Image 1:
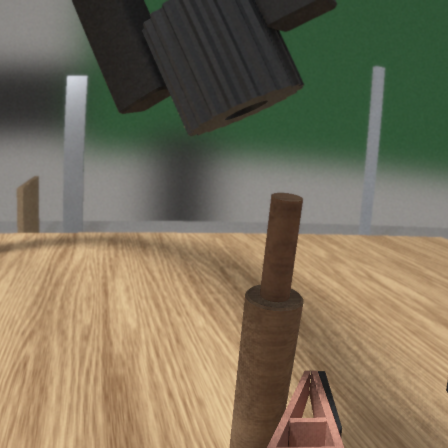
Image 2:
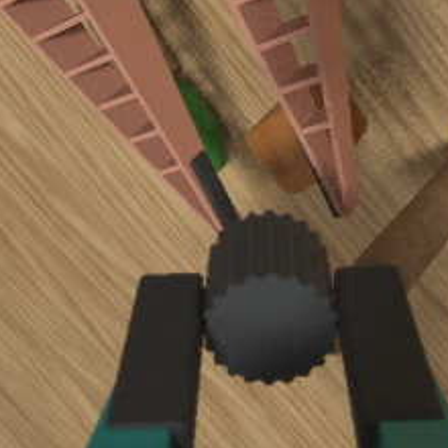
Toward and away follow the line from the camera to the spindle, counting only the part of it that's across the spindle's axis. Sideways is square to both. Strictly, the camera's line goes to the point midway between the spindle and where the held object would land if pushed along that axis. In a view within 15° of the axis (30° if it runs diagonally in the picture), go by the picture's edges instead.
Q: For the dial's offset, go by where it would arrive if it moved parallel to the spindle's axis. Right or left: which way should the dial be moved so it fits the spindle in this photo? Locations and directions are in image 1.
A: right
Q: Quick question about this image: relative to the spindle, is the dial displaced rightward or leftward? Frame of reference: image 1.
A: It's displaced leftward.
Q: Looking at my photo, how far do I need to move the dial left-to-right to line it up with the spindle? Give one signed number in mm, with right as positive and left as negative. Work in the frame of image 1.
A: +10.3 mm
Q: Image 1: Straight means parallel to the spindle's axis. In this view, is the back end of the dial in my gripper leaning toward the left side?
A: Yes
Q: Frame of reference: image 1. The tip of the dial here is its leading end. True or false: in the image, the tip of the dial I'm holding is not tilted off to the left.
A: True
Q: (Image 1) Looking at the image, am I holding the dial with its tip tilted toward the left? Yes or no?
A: No
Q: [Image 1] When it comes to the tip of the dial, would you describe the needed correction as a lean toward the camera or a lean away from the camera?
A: Away
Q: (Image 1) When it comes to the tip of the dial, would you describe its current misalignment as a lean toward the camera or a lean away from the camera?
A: Toward
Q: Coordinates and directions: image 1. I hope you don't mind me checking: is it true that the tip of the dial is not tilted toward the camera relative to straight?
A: No
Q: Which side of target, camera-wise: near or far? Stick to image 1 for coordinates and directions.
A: Near.
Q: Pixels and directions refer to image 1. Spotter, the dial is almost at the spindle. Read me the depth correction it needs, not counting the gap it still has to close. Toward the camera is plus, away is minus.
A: -31.7 mm
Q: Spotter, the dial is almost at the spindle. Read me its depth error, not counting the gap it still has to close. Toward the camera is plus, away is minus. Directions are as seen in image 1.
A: +31.7 mm
